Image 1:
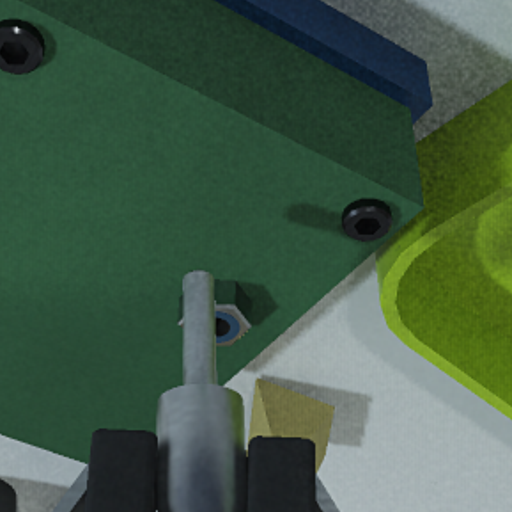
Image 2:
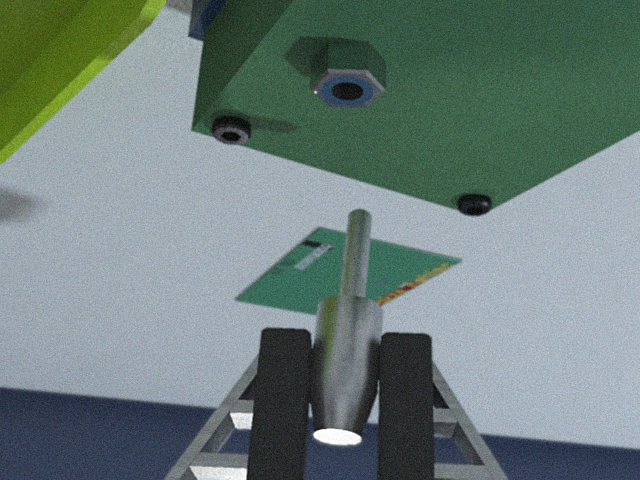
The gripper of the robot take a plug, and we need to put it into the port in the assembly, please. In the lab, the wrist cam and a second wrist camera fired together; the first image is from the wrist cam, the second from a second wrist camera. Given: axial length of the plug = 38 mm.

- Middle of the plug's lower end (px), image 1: (198,275)
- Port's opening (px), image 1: (214,327)
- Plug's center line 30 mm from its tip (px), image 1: (202,500)
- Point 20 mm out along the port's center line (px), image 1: (210,441)
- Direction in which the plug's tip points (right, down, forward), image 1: [0.00, -0.86, 0.52]
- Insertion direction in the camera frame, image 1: [0.05, -0.77, 0.63]
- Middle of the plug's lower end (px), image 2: (360,213)
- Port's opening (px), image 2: (347,91)
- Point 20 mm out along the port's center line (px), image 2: (341,215)
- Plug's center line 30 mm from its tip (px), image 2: (343,383)
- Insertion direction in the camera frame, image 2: [0.05, -0.92, 0.39]
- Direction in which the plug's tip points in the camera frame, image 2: [0.11, -0.85, 0.51]
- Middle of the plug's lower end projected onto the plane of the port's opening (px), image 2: (362,163)
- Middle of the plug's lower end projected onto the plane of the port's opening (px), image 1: (201,222)
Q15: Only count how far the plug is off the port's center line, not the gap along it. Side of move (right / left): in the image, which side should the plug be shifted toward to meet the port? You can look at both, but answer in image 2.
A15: Left
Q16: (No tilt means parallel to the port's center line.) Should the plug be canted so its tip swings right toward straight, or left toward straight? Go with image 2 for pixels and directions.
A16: Left
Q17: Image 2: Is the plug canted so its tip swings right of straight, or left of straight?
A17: Right
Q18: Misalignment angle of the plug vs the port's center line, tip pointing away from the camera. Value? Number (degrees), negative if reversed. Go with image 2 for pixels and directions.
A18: 8
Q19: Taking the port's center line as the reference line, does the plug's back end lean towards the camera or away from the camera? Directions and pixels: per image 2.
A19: Towards
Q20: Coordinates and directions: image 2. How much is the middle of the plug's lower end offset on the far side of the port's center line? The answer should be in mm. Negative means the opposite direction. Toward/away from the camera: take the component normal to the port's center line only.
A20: 22
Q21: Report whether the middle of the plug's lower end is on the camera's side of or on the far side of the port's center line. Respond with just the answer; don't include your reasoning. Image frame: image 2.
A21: Far side
